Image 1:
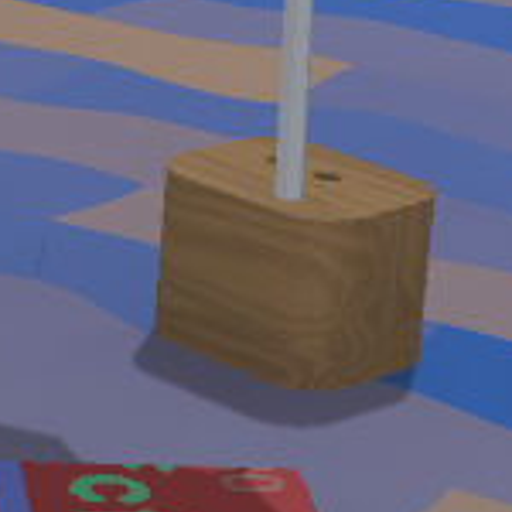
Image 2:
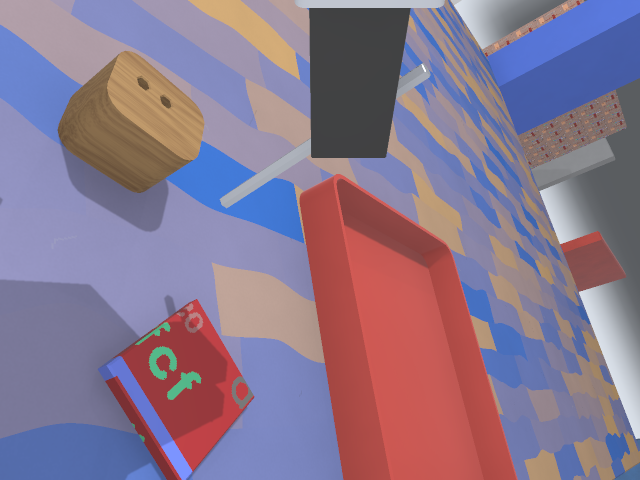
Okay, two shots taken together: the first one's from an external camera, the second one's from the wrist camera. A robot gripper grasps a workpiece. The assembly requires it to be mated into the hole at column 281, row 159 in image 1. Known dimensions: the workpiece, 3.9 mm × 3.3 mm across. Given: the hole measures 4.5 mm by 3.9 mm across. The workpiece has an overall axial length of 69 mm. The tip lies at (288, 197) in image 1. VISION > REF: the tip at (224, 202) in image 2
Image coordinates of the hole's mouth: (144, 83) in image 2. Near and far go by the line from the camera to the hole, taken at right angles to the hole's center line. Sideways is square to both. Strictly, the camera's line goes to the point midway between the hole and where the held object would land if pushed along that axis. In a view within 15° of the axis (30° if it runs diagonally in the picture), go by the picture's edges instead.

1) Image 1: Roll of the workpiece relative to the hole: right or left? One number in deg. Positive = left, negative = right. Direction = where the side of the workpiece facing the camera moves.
-2
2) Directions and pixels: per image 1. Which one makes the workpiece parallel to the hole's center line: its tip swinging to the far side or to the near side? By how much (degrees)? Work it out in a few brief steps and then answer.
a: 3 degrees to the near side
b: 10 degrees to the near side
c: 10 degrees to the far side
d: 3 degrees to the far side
Tip at (288, 197)
20 mm back along its center line: (296, 47)
If it were straight, that would be at (301, 49)
The difference has a component of 2.0 px to the far side
At about 2.15 px/mm, that's 2.0 / 2.15 = 0.9 mm
Its tail end leans asin(0.9 / 20) = 3° that way, so its tip points to the near side
Final answer: d
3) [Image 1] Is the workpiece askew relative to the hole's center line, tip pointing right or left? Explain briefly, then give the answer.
Tip at (288, 197)
20 mm back along its center line: (296, 47)
If it were straight, that would be at (301, 49)
The difference has a component of 5.1 px left
At about 7.96 px/mm, that's 5.1 / 7.96 = 0.6 mm
Its tail end leans asin(0.6 / 20) = 2° that way, so its tip points right
Final answer: Right
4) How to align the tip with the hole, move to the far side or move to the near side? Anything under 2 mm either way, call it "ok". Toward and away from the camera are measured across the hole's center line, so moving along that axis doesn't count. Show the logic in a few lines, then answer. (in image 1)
Image 1: tip at (288, 197), hole at (281, 159)
Image 2: tip at (224, 202), hole at (144, 83)
Let g be the gap along the axis, d the offset away from image 1's camera, and s the offset to the right in image 1
s ≈ 1.4 mm
In image 1 it looks -4.9 mm out along the axis: 0.95 g + 0.3 d = -4.9
In image 2 it looks 38.3 mm across the axis (down is positive): -0.87 d + 0.5 s = 38.3
Solving: g = 8.5 mm, d = -43.2 mm
Final answer: Far side
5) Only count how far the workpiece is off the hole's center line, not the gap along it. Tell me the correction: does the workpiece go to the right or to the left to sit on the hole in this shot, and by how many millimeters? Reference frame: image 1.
To the left, 1.4 millimeters
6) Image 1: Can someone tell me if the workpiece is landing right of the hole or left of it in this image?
It's landing right of it.
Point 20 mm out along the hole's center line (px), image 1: (292, 22)
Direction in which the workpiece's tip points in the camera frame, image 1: [0.00, 0.96, 0.28]
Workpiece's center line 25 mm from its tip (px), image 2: (286, 161)
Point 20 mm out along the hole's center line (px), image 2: (189, 47)
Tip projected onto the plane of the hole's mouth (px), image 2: (203, 214)
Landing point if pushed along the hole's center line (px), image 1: (283, 260)
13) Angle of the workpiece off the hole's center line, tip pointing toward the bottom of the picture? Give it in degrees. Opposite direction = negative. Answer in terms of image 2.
3
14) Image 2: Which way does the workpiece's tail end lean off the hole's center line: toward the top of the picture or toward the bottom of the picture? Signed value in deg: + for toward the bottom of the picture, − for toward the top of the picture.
-3
